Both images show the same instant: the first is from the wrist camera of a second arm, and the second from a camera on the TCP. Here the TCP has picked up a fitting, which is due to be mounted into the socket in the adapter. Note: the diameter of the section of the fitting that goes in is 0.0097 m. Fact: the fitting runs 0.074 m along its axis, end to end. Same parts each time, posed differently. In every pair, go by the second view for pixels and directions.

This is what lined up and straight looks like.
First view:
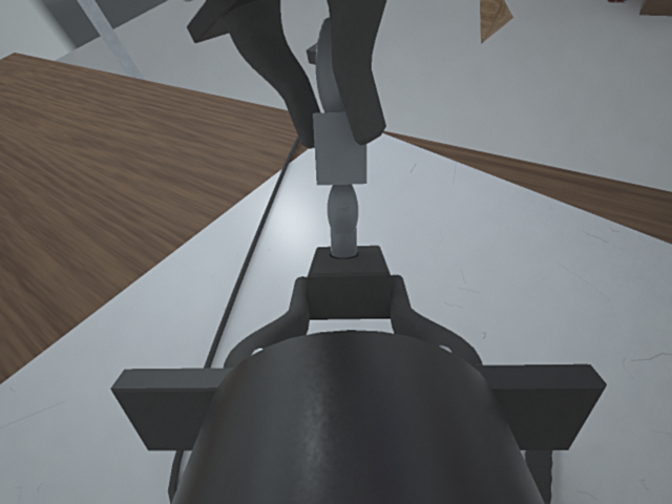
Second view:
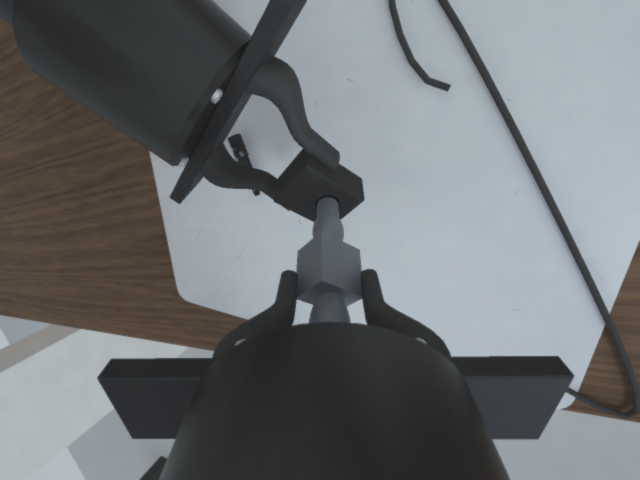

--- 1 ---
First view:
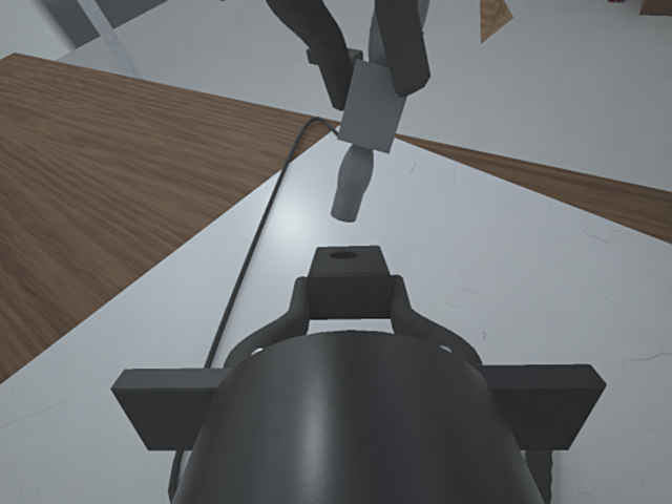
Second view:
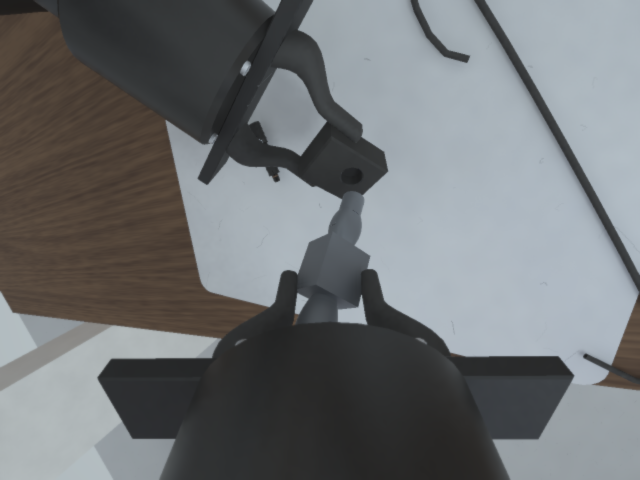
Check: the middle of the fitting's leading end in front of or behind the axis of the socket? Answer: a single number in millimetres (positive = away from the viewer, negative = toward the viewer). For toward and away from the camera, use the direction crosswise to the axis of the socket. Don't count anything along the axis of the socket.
0

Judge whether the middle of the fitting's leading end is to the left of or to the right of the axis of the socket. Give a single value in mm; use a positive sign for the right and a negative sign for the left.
0
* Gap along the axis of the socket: 14 mm

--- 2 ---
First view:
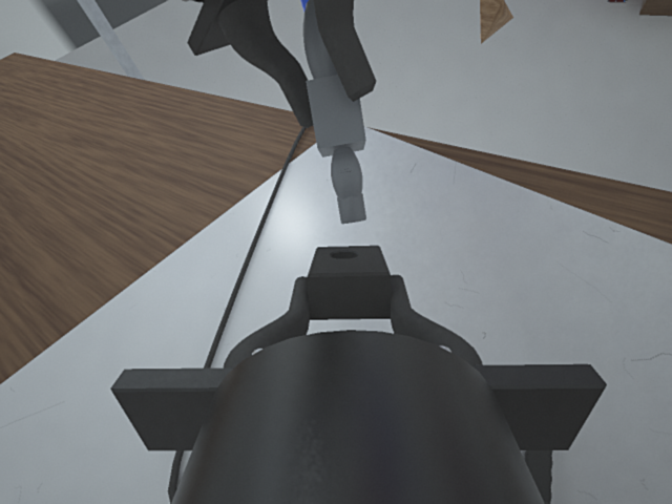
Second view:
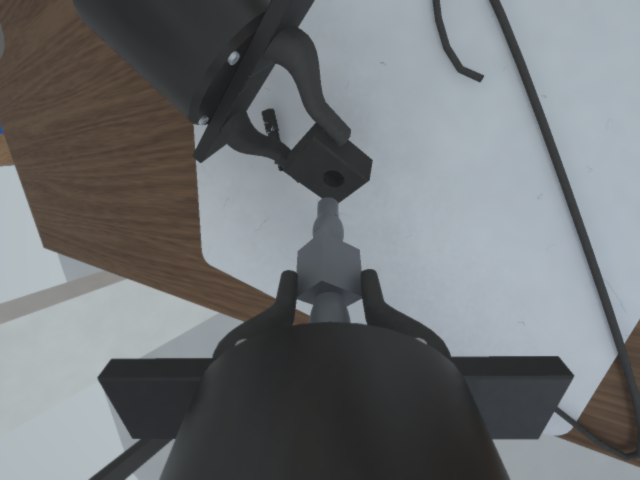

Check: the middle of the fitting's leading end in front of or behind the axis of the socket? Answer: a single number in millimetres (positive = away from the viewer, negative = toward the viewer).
5
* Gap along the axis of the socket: 12 mm

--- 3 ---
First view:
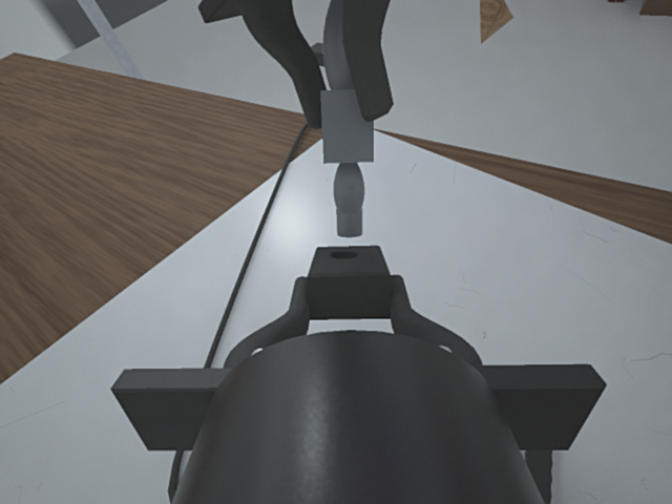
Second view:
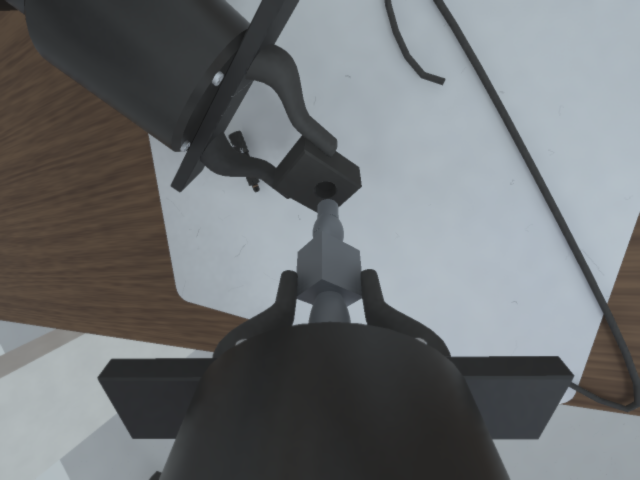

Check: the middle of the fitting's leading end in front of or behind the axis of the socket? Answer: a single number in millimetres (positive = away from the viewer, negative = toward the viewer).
4

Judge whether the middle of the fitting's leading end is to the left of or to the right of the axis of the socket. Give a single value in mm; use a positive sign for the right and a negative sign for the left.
1
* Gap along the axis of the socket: 7 mm
